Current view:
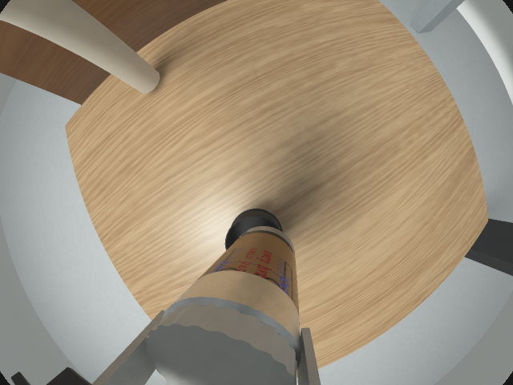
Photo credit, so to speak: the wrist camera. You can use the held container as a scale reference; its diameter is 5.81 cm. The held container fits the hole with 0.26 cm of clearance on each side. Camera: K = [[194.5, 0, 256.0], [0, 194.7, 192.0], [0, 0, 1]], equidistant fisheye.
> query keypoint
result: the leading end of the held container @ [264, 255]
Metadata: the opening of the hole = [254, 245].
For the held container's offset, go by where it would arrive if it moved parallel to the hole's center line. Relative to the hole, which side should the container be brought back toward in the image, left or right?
Left
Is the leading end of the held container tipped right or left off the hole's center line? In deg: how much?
7° right
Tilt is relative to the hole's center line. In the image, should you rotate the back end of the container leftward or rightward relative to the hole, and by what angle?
Rightward, 7°
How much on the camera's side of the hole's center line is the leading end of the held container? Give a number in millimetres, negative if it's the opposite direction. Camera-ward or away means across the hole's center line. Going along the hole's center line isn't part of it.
0.0
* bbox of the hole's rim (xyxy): [226, 217, 283, 271]
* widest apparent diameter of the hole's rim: 58 px
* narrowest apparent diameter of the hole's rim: 54 px
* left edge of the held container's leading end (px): [236, 251]
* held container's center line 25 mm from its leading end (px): [260, 265]
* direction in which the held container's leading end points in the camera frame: [0.16, -0.03, 0.99]
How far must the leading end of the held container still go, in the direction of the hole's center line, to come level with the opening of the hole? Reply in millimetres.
Hard to tell at this size: roughly 21 to 44 mm. A closer look would settle it.
